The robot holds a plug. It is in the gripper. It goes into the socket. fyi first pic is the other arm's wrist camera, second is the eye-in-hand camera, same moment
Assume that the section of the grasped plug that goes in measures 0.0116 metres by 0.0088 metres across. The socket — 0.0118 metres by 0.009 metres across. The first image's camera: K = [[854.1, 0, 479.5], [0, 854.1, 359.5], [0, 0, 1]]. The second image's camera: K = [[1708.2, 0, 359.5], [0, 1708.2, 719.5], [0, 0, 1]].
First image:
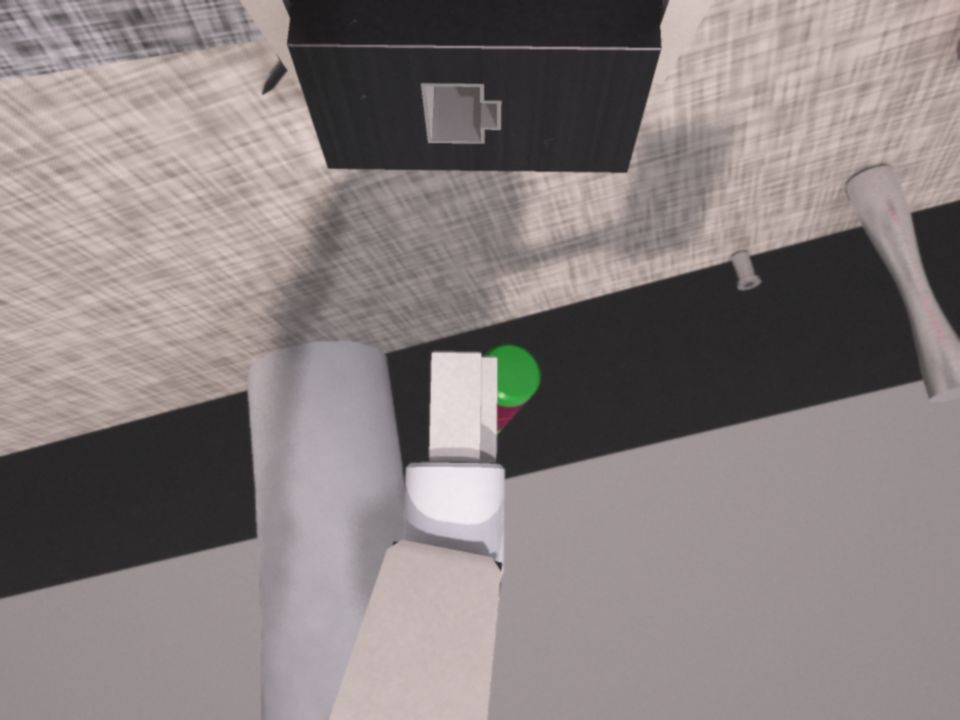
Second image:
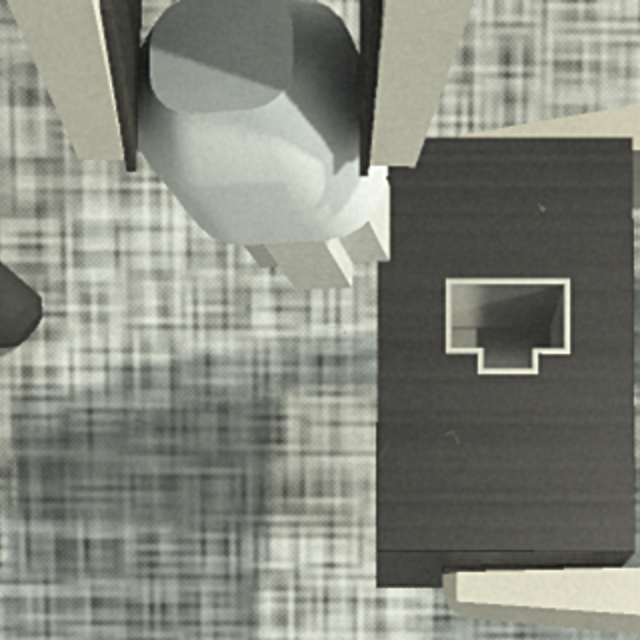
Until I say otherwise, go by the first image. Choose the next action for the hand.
Swing the plug's tail end 10° toward the camera, pivoting on its tip. Shift the plug 1.7 mm left and 18.1 mm toward the camera. Then slide it straight in.
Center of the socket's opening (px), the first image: [454, 114]
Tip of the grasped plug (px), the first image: [458, 358]
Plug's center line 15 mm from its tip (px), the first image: [456, 465]
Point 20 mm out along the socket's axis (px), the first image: [449, 250]
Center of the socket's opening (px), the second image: [508, 316]
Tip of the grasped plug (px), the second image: [325, 228]
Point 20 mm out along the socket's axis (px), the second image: [524, 250]
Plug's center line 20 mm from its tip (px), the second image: [272, 139]
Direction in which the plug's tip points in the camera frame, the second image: [0.18, 0.06, 0.98]
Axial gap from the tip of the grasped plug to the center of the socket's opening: 27.7 mm
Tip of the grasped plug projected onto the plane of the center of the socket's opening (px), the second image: [333, 322]
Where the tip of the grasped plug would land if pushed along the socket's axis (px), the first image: [463, 187]
